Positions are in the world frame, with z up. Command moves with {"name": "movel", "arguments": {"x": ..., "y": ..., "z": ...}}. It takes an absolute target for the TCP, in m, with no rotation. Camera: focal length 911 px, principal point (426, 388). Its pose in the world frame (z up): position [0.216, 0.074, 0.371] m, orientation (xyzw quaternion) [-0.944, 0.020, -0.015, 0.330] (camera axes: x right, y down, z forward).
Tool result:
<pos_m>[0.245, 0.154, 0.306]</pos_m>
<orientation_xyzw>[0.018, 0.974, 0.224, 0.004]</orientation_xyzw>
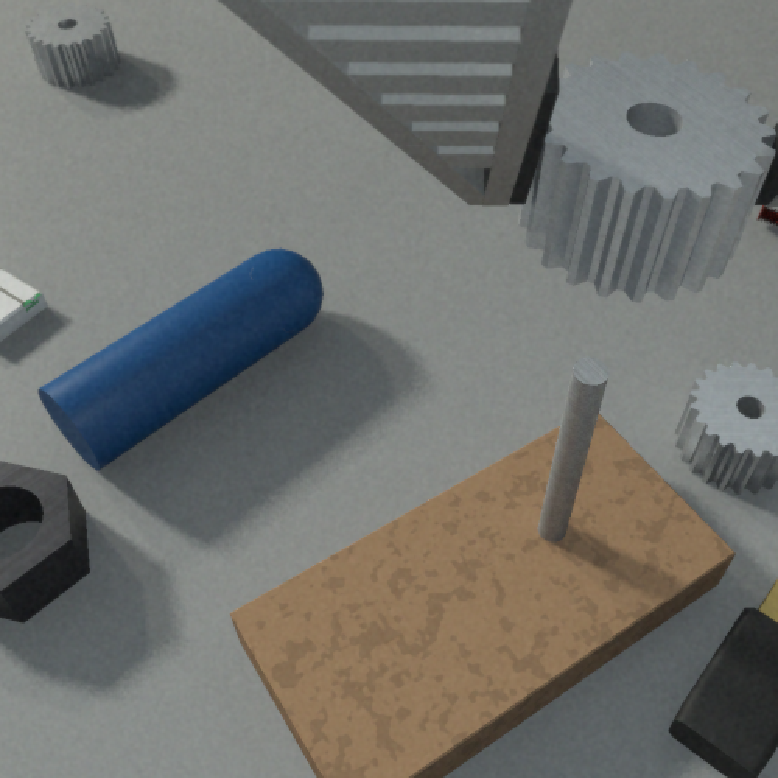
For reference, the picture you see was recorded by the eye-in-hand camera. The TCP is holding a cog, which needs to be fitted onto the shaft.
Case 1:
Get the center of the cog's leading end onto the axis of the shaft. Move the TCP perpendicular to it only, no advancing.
{"name": "movel", "arguments": {"x": 0.247, "y": 0.160, "z": 0.306}}
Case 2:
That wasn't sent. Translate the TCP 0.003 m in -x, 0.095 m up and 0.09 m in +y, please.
{"name": "movel", "arguments": {"x": 0.242, "y": 0.244, "z": 0.401}}
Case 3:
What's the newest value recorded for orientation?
[0.018, 0.974, 0.224, 0.004]
